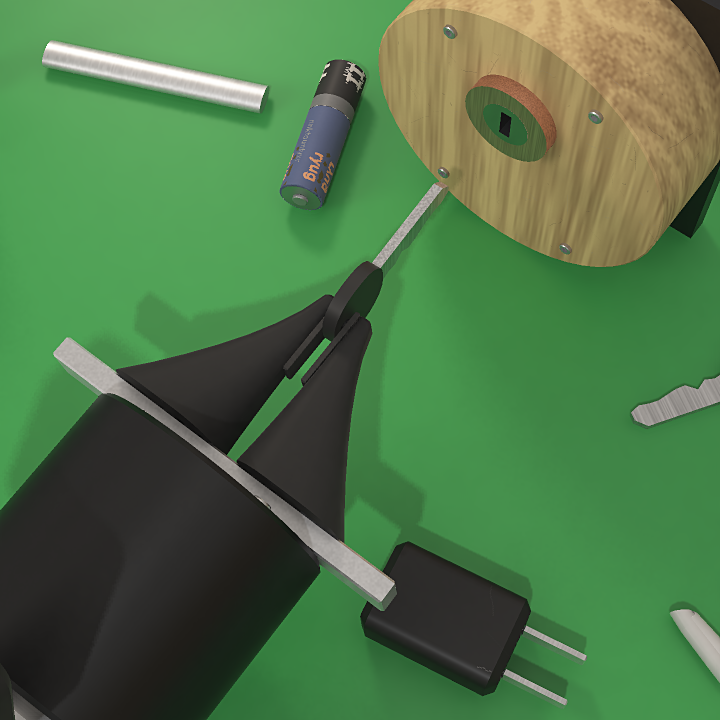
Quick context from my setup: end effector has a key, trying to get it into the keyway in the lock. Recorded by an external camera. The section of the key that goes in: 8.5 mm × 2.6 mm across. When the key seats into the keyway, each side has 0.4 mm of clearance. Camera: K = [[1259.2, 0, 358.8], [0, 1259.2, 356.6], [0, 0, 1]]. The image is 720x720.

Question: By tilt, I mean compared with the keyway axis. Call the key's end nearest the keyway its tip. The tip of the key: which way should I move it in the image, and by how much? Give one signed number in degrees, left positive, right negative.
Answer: -3°

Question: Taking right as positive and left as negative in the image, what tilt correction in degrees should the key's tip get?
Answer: 3°

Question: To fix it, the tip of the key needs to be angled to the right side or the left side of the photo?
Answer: It needs to be angled to the right side.

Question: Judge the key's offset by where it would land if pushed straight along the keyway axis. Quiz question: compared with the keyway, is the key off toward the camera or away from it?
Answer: Toward it

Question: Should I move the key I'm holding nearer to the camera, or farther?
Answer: I should move it farther.

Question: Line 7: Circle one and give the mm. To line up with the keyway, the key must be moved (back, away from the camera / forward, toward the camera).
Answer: Back, away from the camera, 3.7 mm
